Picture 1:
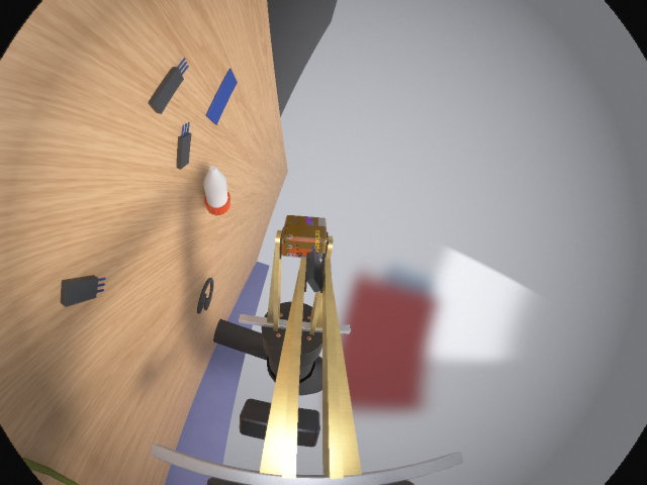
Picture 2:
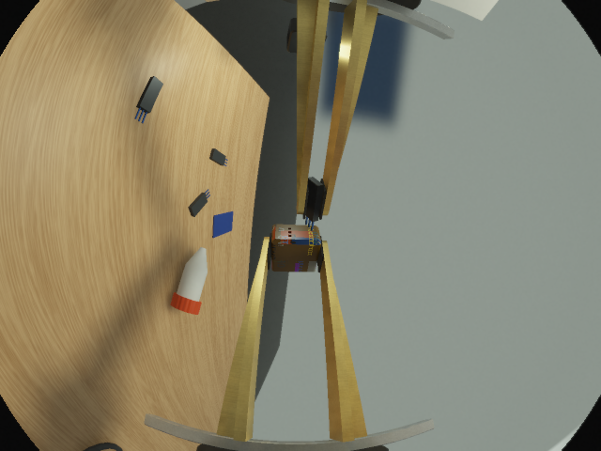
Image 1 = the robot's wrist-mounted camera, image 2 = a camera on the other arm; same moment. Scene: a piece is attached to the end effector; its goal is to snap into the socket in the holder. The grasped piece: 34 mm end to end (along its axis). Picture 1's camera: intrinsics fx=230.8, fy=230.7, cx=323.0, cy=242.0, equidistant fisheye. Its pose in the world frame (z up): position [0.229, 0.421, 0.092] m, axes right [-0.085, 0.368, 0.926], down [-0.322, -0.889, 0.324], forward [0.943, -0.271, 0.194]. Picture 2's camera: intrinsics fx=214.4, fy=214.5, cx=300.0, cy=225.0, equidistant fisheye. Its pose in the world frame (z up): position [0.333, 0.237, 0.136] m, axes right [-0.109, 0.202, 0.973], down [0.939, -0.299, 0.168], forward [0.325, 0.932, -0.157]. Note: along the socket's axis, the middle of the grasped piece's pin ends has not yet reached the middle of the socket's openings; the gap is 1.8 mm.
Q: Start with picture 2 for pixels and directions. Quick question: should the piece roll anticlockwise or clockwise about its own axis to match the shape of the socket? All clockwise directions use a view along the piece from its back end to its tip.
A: clockwise
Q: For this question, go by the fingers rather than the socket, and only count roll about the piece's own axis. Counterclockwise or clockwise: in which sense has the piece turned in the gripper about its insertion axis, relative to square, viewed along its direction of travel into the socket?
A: Counterclockwise
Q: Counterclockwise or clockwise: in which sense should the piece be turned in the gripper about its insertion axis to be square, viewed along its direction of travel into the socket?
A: Clockwise
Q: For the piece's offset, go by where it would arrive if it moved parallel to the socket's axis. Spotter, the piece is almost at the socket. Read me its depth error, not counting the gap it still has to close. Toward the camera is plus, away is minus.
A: -5.1 mm
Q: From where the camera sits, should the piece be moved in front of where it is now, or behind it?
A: in front
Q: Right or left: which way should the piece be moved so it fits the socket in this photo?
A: left
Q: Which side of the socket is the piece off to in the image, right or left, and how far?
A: Right, 12.1 mm
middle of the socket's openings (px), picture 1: (297, 250)
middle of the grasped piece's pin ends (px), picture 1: (315, 249)
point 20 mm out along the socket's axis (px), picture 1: (294, 269)
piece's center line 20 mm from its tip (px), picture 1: (314, 269)
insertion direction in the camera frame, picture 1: [-0.01, -0.61, 0.79]
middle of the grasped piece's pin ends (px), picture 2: (308, 227)
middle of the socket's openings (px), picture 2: (289, 232)
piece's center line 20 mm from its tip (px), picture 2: (312, 202)
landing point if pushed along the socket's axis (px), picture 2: (308, 229)
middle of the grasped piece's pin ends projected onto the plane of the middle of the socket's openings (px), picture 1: (315, 247)
